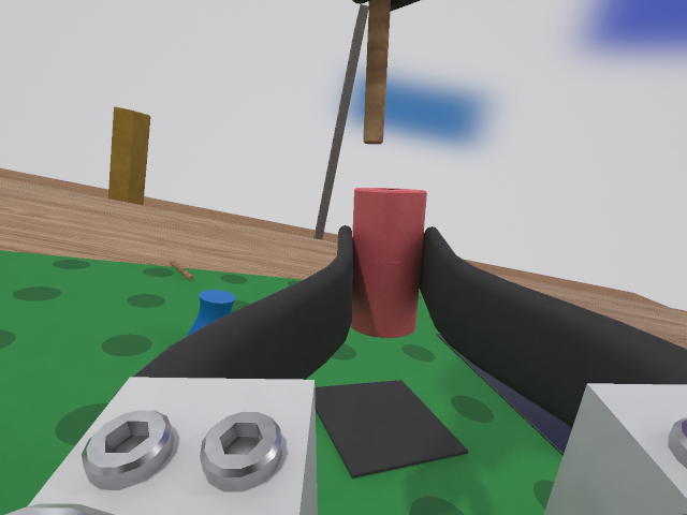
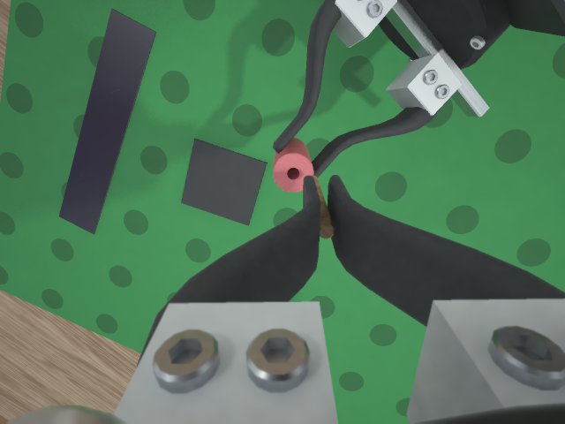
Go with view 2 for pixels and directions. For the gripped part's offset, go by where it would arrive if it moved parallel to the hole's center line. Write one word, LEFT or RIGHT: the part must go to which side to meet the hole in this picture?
LEFT
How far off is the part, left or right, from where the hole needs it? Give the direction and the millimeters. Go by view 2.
7 mm right
